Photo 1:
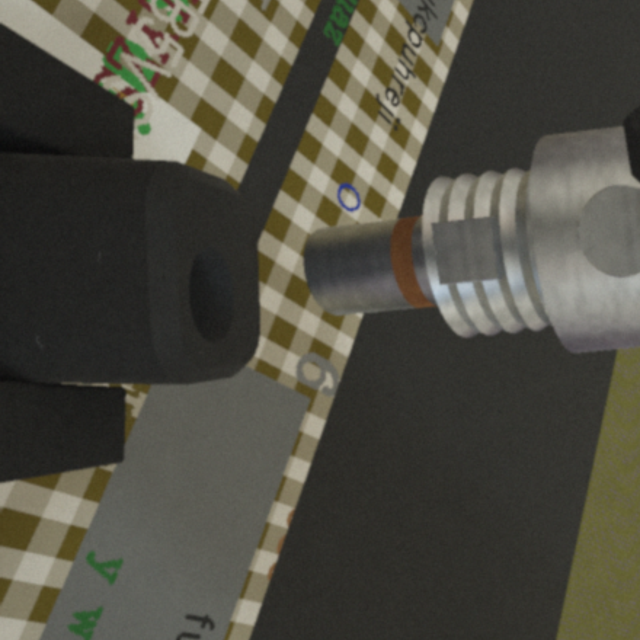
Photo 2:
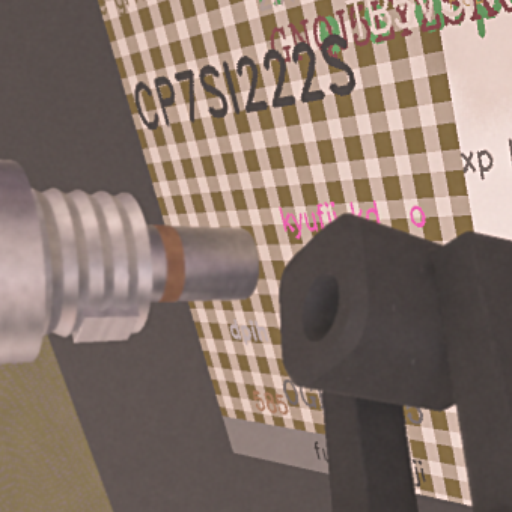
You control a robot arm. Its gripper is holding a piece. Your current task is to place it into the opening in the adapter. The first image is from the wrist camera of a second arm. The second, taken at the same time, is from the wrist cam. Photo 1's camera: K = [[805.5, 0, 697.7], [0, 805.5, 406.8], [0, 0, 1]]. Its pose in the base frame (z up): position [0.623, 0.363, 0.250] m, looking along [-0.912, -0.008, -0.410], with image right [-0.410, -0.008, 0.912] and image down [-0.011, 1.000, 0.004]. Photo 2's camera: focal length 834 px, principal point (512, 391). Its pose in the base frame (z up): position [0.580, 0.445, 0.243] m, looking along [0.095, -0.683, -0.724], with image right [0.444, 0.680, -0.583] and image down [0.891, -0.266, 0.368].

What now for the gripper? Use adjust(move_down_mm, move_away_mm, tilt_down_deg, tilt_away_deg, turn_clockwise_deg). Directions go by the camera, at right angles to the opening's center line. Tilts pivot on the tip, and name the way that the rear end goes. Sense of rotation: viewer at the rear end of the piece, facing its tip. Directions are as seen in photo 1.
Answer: adjust(2.7, -5.8, 7, 13, 0)
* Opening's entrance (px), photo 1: (212, 295)
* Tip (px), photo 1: (327, 272)
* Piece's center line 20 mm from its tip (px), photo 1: (503, 253)
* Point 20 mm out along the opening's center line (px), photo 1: (416, 300)
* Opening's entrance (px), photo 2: (320, 307)
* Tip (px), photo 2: (244, 264)
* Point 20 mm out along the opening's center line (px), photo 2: (175, 270)
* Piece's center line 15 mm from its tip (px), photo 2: (127, 263)
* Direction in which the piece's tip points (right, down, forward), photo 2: [0.75, -0.10, 0.65]
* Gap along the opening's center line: 9.4 mm
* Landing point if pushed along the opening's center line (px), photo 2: (307, 281)
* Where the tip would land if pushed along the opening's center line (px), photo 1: (236, 269)
